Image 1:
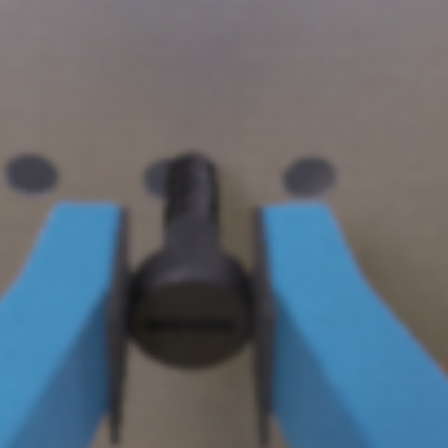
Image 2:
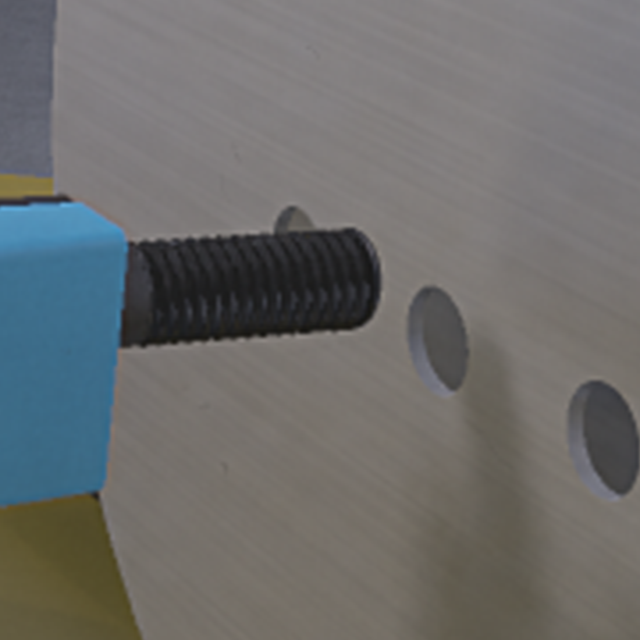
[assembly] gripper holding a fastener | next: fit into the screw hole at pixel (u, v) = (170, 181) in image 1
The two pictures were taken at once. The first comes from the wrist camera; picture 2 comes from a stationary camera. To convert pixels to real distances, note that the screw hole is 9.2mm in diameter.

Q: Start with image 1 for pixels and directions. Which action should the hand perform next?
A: Swing the fastener's rear end 6° farther from the camera, pivoting on its tip. Shift the fastener 3.3 mm left and 8.3 mm farther from the camera. Then push it straight in.
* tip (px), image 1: [191, 173]
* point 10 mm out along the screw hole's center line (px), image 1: [168, 215]
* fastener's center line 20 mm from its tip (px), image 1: [191, 238]
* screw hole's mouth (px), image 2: [437, 341]
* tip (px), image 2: [356, 278]
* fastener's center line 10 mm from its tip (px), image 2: [244, 286]
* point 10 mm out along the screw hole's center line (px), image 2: [332, 362]
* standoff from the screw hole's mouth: 10.3 mm
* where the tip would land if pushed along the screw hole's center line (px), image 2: [467, 258]
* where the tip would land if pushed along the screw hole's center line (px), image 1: [192, 139]
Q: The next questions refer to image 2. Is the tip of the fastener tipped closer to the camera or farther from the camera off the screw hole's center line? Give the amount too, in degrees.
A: 2° farther
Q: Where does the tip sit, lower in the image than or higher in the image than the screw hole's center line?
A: higher
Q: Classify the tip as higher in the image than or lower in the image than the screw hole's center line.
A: higher
